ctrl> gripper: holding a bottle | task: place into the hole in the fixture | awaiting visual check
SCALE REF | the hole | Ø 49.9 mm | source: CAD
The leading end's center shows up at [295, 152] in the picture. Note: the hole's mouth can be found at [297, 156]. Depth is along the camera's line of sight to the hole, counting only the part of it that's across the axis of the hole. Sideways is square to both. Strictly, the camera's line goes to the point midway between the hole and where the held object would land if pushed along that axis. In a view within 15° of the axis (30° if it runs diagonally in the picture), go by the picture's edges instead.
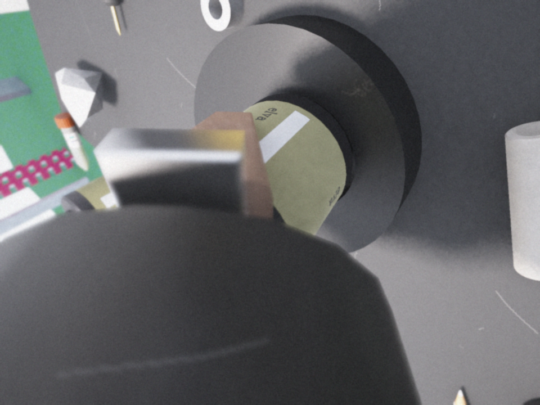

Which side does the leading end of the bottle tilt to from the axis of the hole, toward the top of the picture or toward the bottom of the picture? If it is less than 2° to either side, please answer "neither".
up
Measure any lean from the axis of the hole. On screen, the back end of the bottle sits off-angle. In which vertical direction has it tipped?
Down
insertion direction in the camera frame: [0.59, -0.53, 0.62]
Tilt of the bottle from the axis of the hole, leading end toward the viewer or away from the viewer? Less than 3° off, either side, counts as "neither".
neither
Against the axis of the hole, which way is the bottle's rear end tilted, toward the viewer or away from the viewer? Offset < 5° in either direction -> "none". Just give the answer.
none
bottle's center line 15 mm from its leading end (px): [276, 171]
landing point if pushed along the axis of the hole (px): [298, 149]
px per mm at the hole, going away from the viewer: 1.8
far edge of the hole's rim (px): [267, 180]
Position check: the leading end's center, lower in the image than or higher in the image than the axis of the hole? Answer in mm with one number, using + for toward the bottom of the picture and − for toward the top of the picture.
-1.9
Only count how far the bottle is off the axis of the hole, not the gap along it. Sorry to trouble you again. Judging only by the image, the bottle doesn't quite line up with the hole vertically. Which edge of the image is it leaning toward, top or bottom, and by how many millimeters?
Top, 1.9 mm
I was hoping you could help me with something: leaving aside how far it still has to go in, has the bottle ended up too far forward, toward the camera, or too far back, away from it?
forward
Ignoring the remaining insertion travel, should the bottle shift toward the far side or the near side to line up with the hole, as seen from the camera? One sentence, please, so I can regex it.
It should shift toward the far side.
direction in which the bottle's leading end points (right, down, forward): [0.52, -0.59, 0.62]
